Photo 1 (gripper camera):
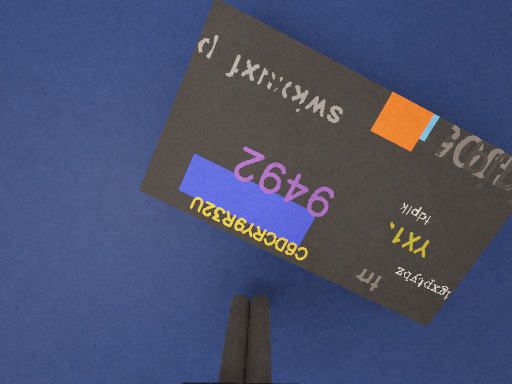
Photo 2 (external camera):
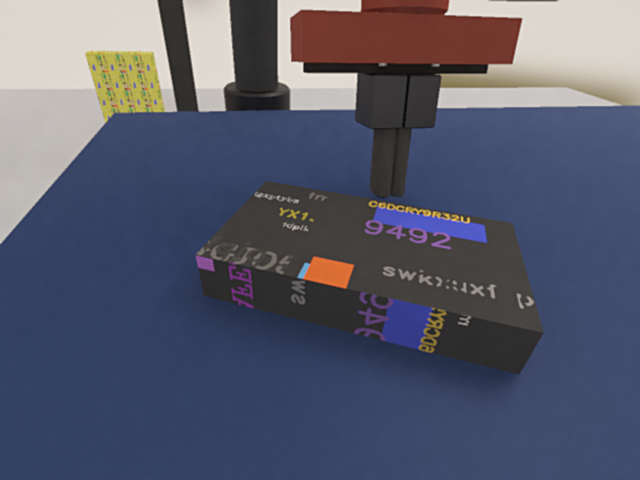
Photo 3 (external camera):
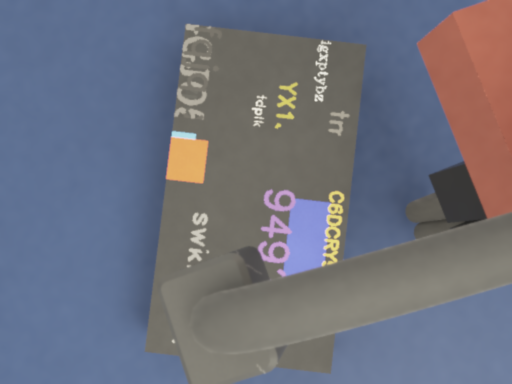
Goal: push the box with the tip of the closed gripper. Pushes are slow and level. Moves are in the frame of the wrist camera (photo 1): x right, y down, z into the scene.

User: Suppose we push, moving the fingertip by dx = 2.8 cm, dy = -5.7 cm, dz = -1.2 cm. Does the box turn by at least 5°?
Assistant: No

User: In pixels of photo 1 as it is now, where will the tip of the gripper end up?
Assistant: [303, 213]

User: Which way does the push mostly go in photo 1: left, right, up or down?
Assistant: up

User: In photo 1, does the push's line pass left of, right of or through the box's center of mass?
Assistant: Through it

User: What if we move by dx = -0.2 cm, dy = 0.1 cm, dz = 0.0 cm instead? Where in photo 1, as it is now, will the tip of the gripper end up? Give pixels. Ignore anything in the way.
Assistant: [247, 311]

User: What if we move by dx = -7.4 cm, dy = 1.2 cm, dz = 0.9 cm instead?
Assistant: [131, 322]
